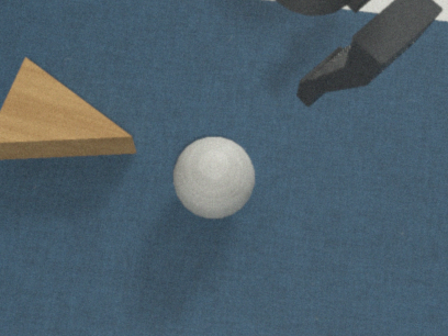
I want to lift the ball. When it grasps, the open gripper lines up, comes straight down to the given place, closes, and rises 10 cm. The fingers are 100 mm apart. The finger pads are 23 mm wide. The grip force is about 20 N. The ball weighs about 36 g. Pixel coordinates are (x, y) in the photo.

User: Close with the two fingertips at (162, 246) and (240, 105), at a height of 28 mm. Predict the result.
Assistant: It's held firmly, and lifts cleanly.
